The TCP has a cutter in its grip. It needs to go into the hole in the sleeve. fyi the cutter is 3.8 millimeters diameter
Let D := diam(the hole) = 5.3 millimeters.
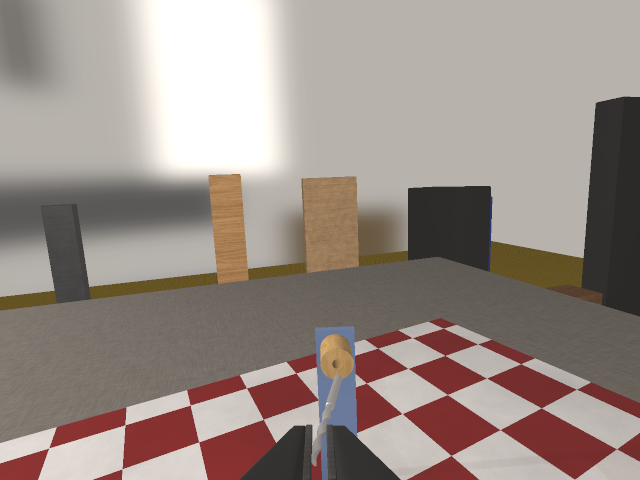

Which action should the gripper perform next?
Swing the cutter's rear end 11° right and 6° to the far side, pivoting on its leading end. Shift the cutter 0.3 cm to the far side. Then slide it straight in.
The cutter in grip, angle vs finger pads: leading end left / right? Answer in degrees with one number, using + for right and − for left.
11
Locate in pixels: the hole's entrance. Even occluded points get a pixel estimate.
x=337, y=364
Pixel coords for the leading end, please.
x=338, y=377
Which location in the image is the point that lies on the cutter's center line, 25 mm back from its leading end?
x=330, y=405
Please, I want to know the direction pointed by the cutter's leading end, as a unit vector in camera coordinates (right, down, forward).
[0.20, -0.07, 0.98]
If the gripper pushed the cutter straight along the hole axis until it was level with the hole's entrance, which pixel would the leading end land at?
x=336, y=358
